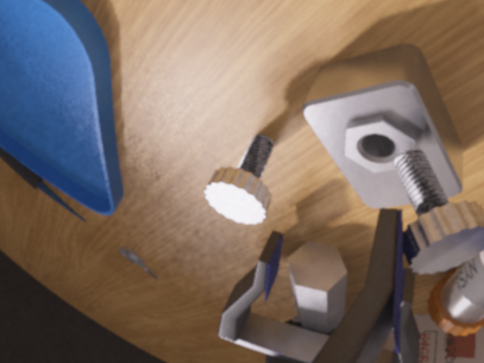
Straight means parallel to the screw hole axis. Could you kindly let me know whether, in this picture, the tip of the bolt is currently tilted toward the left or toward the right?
The tip is tilted toward the left.

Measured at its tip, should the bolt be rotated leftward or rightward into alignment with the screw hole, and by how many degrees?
Rightward, 26°

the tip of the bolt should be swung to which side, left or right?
right

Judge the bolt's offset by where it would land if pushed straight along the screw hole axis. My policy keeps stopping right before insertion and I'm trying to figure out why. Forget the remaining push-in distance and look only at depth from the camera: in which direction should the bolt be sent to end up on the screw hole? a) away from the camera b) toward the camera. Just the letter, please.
a

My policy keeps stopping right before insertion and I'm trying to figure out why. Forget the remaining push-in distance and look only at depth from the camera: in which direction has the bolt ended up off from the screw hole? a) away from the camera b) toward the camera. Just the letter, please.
b

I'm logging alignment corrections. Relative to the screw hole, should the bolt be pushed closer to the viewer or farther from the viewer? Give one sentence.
It should be pushed farther from the viewer.

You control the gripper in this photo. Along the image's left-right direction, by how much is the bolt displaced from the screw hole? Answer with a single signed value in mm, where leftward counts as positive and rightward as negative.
-9.8 mm

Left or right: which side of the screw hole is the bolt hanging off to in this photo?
right

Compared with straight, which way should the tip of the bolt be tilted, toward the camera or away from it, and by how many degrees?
Away from the camera, 2°
